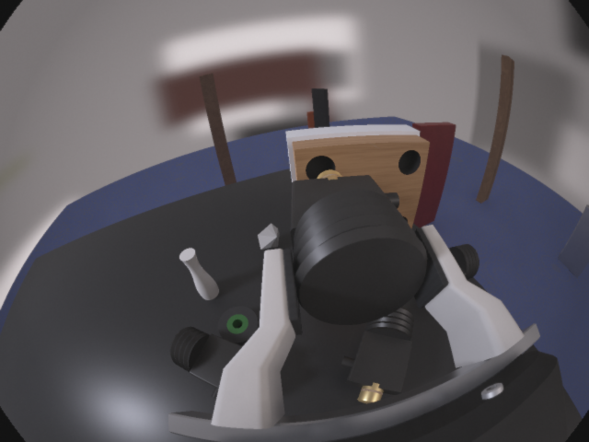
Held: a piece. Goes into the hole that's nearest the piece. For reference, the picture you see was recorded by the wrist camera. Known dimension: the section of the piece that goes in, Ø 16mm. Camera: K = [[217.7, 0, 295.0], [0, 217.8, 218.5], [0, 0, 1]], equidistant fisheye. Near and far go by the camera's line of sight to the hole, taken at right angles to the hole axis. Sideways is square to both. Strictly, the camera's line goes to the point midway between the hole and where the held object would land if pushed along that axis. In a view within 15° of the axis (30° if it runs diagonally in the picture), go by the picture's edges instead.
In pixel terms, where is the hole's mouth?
(320, 169)
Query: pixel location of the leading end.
(329, 182)
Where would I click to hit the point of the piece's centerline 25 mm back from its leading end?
(337, 203)
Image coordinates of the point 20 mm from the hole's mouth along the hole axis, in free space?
(327, 185)
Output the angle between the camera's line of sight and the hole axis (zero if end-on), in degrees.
26
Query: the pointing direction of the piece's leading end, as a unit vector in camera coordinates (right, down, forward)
[0.00, -0.53, 0.85]
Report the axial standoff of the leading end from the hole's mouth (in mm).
11.5
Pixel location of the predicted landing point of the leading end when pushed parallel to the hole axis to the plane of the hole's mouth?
(325, 174)
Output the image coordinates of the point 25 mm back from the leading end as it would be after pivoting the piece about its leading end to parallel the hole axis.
(341, 207)
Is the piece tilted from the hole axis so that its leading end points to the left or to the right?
Right
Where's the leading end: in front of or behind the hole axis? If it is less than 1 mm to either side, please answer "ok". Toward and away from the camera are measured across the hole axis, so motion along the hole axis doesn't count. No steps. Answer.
Behind
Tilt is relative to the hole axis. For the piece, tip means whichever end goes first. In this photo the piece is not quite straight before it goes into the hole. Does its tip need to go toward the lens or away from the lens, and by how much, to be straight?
Toward the lens, 6°
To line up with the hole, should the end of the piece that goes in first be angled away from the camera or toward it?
toward
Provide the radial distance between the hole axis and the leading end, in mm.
4.5
